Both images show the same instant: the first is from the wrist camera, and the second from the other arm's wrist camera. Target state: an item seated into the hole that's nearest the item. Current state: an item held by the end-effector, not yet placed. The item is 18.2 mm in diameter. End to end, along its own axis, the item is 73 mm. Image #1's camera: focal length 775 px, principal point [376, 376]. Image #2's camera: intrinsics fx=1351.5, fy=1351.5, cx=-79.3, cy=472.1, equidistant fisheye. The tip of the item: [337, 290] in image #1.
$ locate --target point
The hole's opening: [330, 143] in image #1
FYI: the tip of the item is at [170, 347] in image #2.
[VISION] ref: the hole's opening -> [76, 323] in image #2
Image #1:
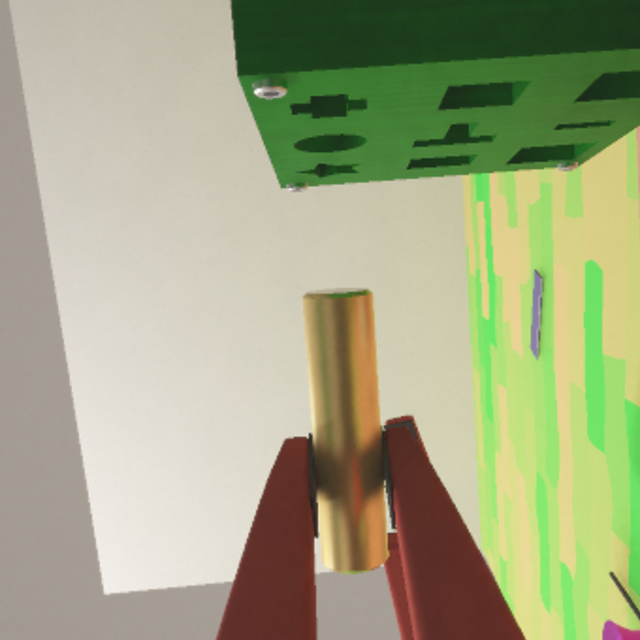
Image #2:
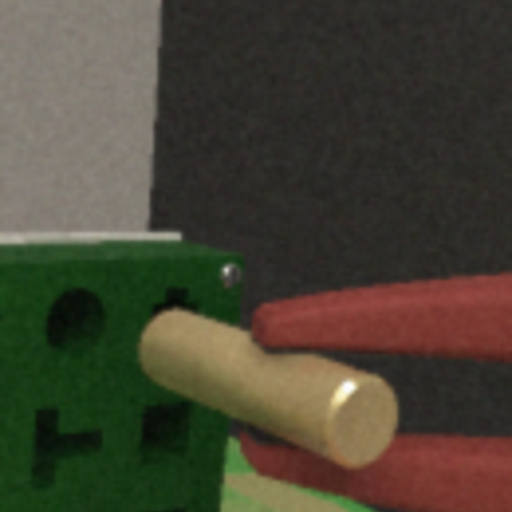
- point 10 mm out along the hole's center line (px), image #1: [333, 183]
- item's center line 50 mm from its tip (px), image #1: [349, 478]
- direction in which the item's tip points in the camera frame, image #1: [-0.06, -0.98, -0.18]
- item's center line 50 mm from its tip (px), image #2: [294, 395]
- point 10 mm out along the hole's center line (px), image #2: [98, 331]
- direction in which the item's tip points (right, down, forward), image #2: [-0.35, -0.27, 0.89]
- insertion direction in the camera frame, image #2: [-0.47, -0.28, 0.84]
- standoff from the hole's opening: 37 mm
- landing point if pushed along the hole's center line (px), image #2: [81, 317]
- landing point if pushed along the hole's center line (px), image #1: [324, 142]

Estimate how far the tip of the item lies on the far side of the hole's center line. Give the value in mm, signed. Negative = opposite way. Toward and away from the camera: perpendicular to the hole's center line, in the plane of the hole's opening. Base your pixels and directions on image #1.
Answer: -2

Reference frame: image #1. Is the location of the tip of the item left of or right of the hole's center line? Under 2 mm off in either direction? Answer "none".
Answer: none

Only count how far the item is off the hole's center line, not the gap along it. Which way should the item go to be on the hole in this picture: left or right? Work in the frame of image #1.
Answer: right

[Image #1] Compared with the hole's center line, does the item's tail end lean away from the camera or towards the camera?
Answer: away

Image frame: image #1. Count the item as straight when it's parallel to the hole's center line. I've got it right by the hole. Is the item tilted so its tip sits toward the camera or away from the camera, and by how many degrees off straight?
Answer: Tip toward the camera, 7°
